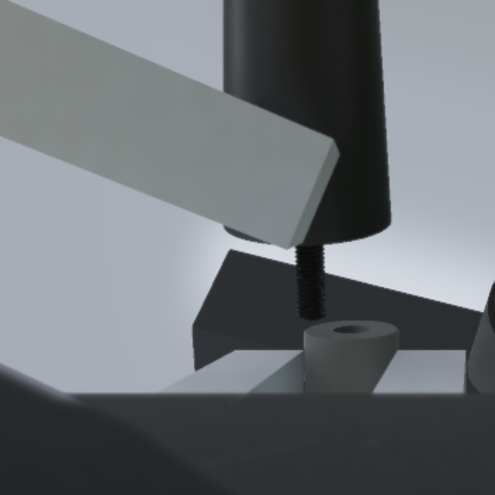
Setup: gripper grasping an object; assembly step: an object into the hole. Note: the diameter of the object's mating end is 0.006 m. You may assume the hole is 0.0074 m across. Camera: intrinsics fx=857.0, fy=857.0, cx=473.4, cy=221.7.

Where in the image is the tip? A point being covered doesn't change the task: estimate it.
(311, 315)
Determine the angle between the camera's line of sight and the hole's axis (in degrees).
77.8°
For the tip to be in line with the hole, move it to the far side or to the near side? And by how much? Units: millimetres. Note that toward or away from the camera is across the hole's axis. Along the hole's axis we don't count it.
Near side, 2.2 mm
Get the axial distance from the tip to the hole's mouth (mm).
2.7 mm
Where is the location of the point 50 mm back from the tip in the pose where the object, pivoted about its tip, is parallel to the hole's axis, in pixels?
(306, 66)
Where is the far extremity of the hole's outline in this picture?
(350, 325)
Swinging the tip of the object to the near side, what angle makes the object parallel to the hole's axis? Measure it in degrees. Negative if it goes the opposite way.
10.9
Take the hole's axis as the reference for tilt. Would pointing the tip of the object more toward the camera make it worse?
No
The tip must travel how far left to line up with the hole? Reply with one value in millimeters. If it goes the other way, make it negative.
-7.9
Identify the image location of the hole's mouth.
(351, 329)
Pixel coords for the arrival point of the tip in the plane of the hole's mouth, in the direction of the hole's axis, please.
(311, 328)
